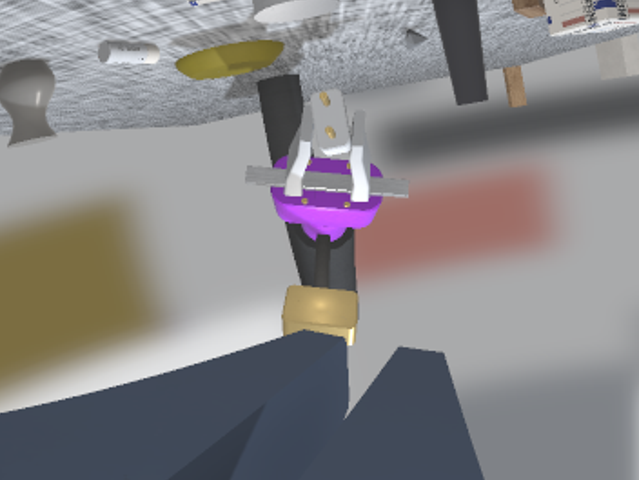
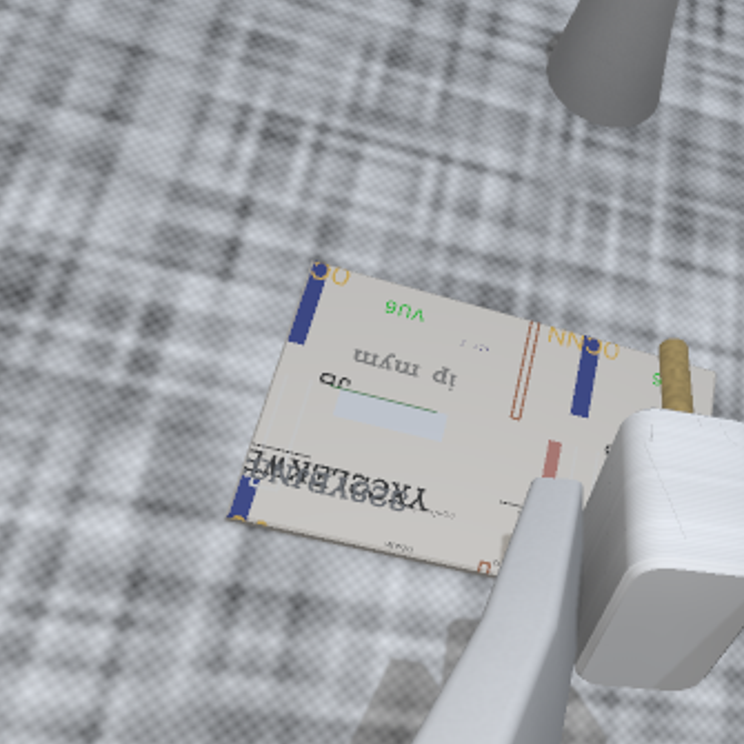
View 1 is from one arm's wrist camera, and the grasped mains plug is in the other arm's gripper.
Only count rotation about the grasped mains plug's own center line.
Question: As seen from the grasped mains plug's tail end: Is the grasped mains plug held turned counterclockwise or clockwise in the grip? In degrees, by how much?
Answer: clockwise, 16°

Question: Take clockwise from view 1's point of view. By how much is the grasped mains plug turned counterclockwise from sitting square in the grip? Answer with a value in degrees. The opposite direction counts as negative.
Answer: 16

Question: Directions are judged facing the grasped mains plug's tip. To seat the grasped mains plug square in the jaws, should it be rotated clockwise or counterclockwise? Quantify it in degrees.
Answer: clockwise, 16°
